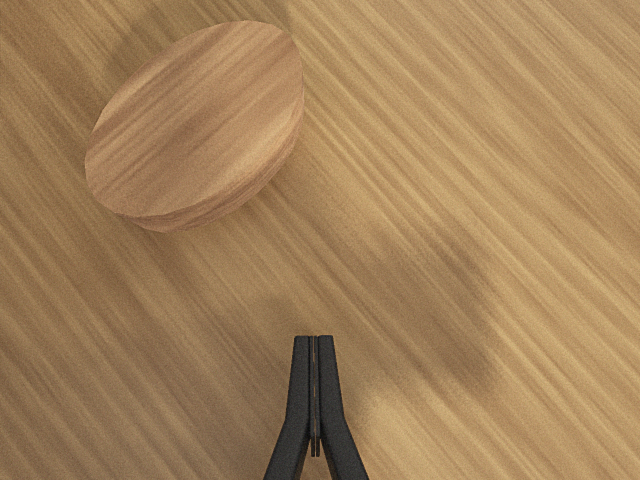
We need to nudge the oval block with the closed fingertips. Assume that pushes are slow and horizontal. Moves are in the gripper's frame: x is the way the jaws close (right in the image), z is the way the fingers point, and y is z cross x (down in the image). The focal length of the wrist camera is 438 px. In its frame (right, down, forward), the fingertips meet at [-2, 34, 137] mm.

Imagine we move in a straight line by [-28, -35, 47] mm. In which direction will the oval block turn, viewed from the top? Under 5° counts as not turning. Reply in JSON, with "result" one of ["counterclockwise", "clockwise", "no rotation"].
{"result": "no rotation"}

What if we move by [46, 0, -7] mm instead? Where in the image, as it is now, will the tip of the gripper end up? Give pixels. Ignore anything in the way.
[466, 364]
